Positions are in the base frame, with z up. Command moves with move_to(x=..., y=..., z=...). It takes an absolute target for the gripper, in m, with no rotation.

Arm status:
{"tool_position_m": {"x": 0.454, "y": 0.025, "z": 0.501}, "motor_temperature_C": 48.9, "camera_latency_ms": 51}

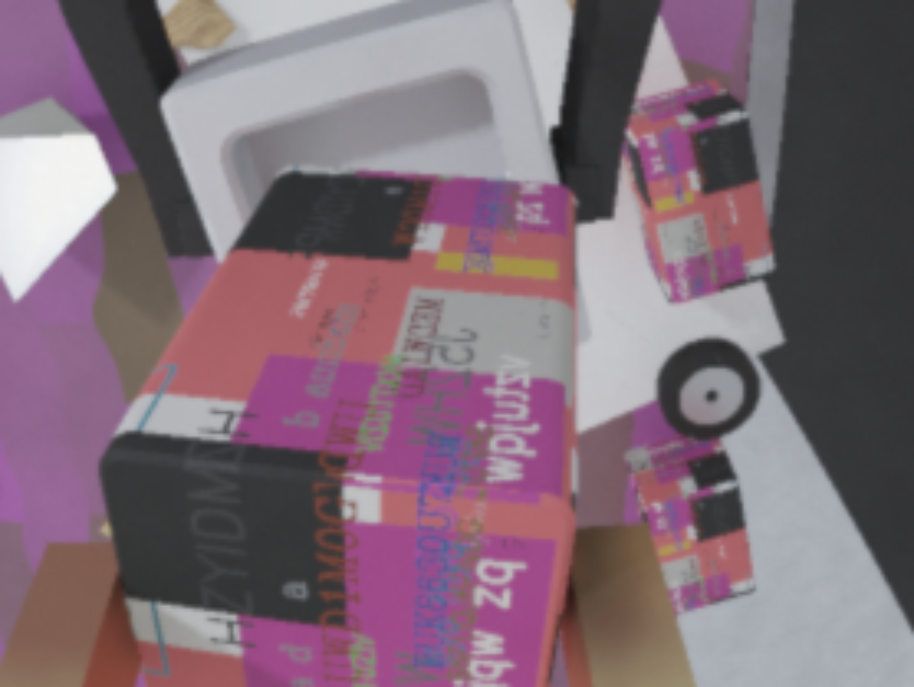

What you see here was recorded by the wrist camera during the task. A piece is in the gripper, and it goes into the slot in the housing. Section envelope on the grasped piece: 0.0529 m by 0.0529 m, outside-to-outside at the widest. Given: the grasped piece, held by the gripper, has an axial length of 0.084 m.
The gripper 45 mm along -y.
move_to(x=0.454, y=-0.020, z=0.501)
